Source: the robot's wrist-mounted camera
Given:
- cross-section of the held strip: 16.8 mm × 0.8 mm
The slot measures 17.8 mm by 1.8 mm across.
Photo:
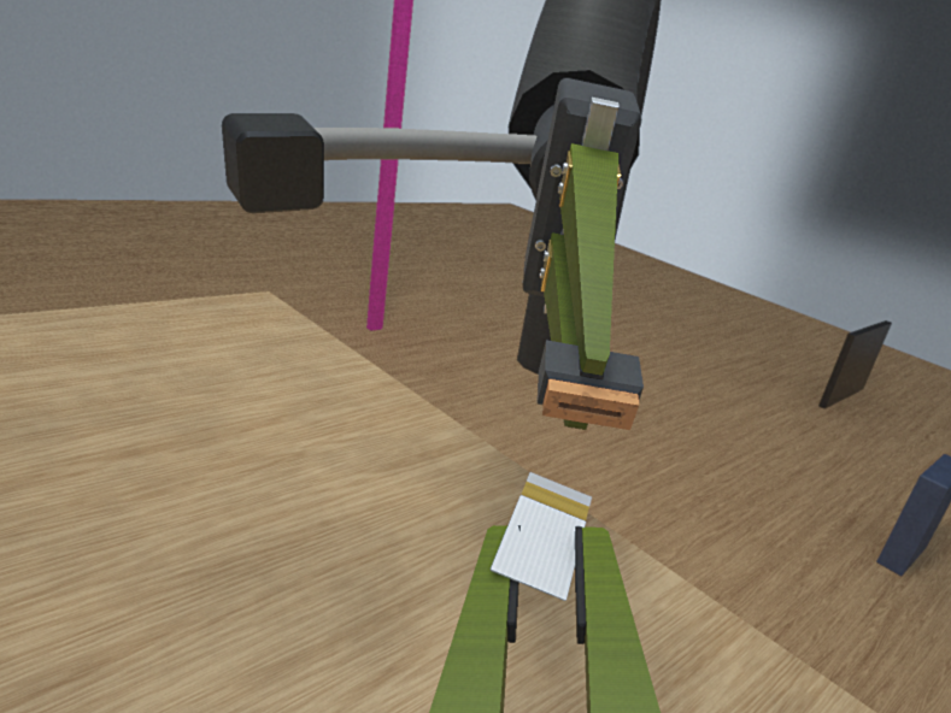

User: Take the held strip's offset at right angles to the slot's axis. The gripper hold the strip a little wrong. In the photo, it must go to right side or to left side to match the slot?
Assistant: Right side

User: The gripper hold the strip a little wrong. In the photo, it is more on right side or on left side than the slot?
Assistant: Left side

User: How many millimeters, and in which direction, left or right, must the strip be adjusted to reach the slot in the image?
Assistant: 8 mm, right

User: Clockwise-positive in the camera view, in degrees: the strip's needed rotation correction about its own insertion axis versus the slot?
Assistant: -6°

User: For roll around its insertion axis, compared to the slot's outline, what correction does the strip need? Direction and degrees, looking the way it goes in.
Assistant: Counterclockwise 6°

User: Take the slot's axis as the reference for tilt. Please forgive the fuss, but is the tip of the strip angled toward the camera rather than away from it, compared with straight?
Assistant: No

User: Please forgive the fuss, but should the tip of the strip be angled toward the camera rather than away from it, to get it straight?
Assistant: Yes

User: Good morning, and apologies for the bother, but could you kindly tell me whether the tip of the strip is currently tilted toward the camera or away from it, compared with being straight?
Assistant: Away

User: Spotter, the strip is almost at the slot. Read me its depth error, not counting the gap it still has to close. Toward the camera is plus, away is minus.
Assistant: -5 mm

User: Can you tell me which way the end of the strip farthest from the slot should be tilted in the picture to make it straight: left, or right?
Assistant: Right

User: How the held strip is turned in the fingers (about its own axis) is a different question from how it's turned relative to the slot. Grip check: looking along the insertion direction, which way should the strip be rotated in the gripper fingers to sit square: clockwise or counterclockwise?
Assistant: Counterclockwise

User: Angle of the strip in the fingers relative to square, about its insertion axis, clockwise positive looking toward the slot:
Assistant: +18°

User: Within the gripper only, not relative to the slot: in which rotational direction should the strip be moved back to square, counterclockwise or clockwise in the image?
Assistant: Counterclockwise
